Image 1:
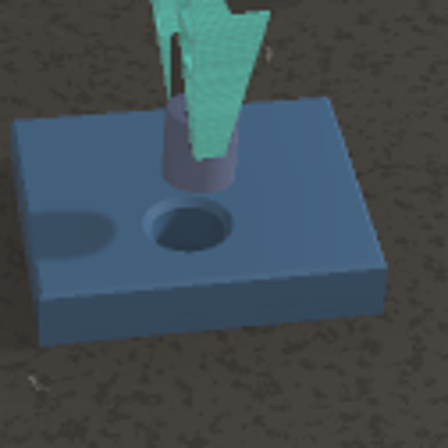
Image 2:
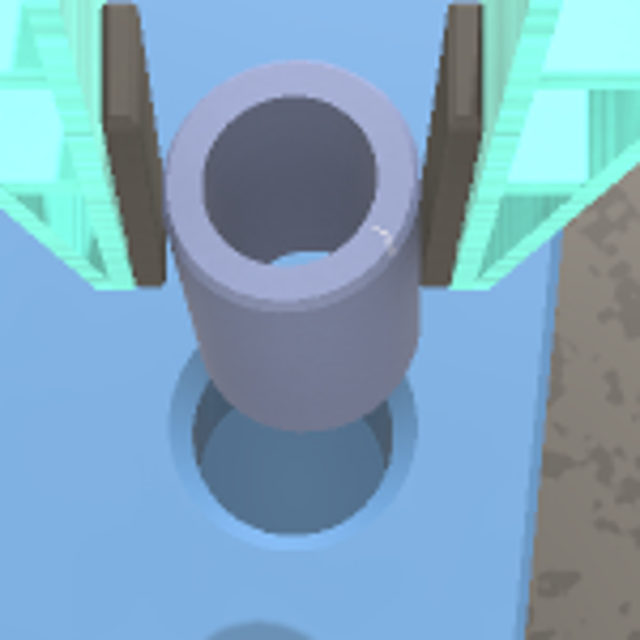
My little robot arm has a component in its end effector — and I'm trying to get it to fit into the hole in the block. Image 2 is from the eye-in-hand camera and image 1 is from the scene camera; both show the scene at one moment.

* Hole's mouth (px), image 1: [188, 223]
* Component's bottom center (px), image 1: [198, 174]
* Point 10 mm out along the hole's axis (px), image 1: [188, 190]
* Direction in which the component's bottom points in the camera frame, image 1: [-0.10, 0.86, 0.50]
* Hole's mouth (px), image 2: [293, 426]
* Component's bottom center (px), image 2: [308, 323]
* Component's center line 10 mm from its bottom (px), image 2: [298, 250]
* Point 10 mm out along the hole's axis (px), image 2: [293, 378]
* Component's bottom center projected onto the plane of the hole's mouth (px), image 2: [306, 404]
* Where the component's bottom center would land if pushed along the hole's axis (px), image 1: [197, 225]

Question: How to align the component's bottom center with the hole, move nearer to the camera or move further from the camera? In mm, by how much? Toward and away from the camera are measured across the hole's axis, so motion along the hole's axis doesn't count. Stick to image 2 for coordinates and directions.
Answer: 2 mm nearer

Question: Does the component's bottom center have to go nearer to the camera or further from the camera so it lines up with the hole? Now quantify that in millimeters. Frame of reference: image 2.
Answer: 2 mm nearer

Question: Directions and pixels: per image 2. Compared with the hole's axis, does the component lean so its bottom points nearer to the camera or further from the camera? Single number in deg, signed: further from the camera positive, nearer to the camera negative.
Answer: -3.6

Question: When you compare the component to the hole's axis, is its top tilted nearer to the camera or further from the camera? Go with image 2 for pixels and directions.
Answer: Further

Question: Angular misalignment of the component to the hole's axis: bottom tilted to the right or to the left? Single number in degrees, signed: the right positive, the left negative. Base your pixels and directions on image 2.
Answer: 4.9

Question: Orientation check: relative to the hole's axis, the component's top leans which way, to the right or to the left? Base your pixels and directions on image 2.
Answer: Left
